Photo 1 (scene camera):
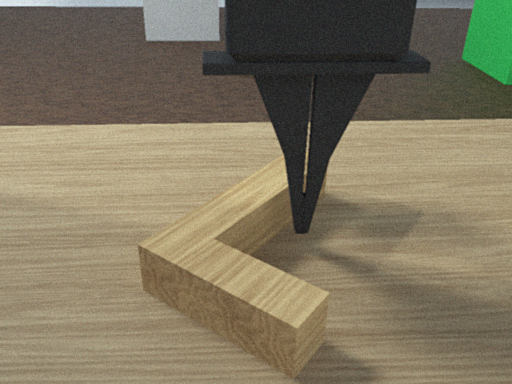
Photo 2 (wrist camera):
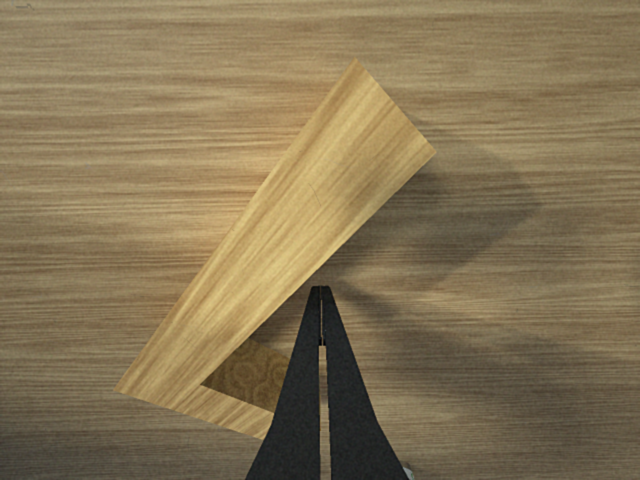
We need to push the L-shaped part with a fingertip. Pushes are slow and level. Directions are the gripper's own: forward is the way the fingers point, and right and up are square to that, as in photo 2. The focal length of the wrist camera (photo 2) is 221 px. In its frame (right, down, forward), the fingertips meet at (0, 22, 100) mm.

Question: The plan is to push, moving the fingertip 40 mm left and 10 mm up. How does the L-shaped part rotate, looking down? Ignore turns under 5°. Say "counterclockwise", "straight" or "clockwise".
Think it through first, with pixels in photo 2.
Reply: The push goes from (320, 288) to (226, 272).
In photo 2, it goes mostly left.
The center of mass is at (247, 321). Projected to the push's height, it's at (250, 311).
The push's line passes above the center of mass.
Pushing left, above the center of mass, turns it counterclockwise.
Answer: counterclockwise

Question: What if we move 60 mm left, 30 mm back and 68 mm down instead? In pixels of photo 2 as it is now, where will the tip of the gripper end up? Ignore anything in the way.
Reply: (198, 445)
